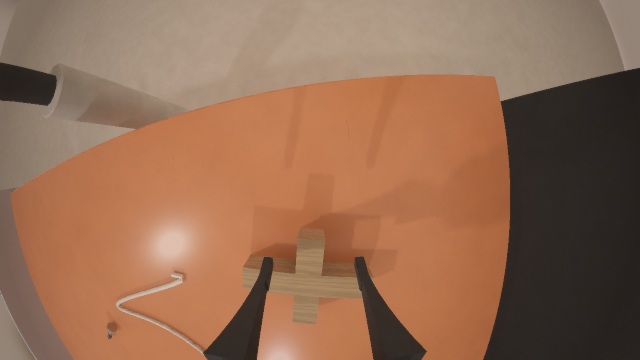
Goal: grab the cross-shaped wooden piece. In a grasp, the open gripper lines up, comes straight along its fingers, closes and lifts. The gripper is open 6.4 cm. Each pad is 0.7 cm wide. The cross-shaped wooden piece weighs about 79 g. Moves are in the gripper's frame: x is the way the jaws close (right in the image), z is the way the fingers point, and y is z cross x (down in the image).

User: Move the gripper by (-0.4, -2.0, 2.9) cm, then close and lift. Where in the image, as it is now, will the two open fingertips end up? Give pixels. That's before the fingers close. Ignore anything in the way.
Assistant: (271, 221) and (346, 221)

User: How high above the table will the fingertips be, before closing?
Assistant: 2.3 cm

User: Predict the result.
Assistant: The fingers miss it, and close on air.
